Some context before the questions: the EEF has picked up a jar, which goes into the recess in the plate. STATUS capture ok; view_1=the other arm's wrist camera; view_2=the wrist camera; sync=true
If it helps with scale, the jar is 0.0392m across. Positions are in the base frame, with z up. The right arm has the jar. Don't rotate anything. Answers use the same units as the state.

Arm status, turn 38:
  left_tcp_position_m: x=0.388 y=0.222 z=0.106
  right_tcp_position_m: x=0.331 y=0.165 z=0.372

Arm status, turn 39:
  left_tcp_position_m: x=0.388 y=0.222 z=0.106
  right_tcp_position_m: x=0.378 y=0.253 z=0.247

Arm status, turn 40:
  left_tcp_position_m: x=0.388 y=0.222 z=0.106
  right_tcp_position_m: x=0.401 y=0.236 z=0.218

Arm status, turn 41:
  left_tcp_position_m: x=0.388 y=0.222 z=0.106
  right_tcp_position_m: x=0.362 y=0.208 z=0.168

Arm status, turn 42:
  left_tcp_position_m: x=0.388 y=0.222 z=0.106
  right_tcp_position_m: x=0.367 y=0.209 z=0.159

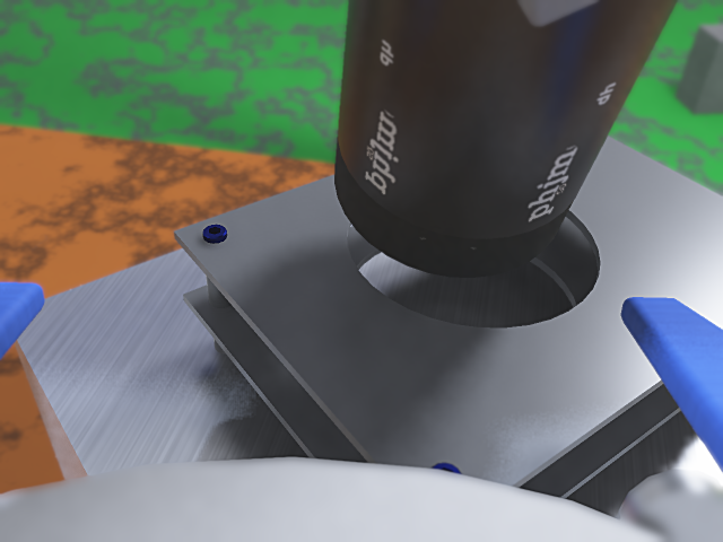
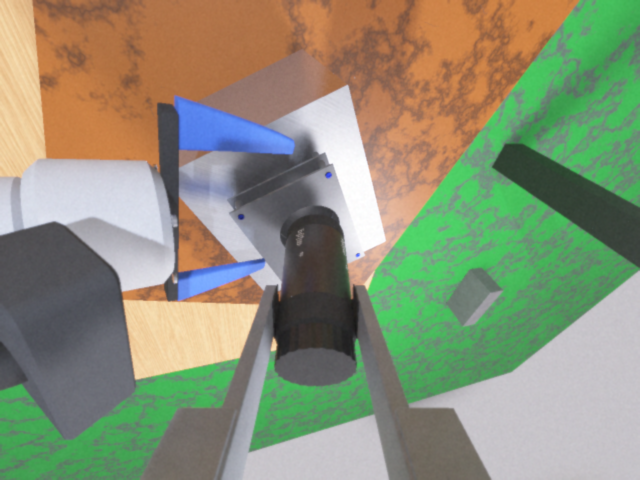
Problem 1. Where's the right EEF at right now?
x=0.367 y=0.209 z=0.159
